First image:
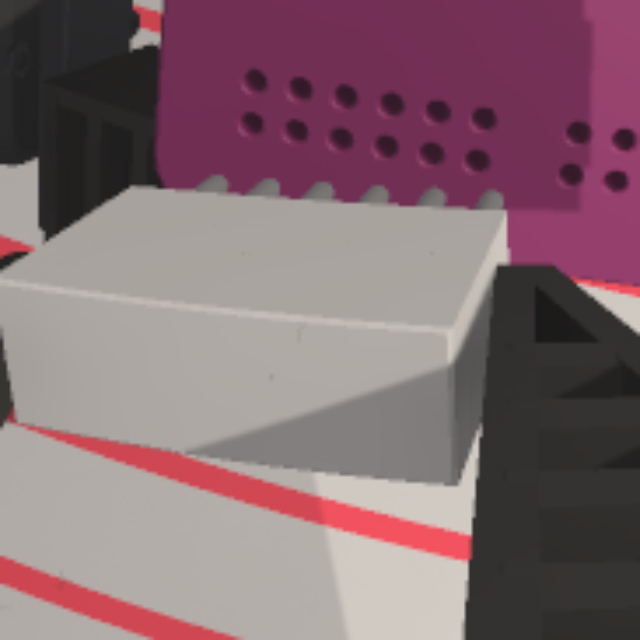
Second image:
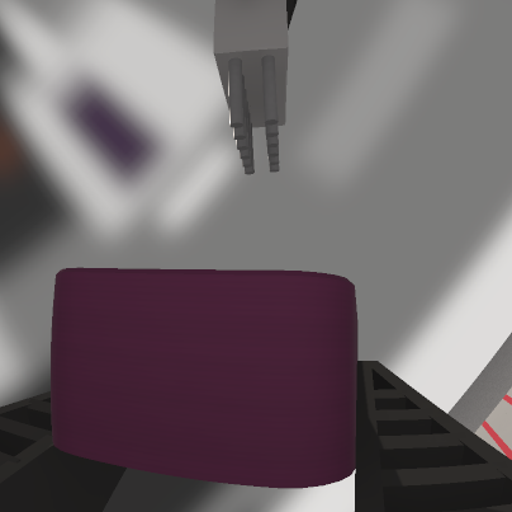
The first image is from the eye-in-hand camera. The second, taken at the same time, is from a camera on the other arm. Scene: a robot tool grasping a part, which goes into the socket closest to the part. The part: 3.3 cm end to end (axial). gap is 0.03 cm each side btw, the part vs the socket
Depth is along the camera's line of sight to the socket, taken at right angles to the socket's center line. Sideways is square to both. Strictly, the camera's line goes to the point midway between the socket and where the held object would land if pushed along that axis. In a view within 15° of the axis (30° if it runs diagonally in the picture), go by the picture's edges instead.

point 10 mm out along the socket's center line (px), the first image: [351, 160]
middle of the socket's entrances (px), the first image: [364, 123]

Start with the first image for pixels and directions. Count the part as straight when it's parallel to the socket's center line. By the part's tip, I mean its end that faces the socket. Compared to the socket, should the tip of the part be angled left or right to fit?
Left.
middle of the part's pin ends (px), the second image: [258, 151]
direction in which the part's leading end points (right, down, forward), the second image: [0.11, 0.99, -0.07]

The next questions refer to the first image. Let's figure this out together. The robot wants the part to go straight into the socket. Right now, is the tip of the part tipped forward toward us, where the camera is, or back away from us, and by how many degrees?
Back away from us, 5 degrees.

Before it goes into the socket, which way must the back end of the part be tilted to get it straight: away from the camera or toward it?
The back end must be tilted 5° away from the camera.
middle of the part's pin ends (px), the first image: [351, 220]
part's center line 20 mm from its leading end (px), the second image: [254, 53]
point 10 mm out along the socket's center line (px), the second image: [255, 232]

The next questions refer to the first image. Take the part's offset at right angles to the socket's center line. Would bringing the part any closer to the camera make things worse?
Yes

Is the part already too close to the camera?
Yes
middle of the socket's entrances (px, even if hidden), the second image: [252, 296]
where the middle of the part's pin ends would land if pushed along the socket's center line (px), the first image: [386, 116]
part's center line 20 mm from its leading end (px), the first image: [277, 308]

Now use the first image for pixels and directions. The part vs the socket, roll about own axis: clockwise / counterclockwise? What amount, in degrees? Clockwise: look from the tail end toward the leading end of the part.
10 degrees counterclockwise

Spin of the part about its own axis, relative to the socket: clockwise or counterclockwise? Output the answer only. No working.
counterclockwise
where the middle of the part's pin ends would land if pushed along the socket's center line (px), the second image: [249, 297]

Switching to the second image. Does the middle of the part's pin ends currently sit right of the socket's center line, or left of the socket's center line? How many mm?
0.6 mm left
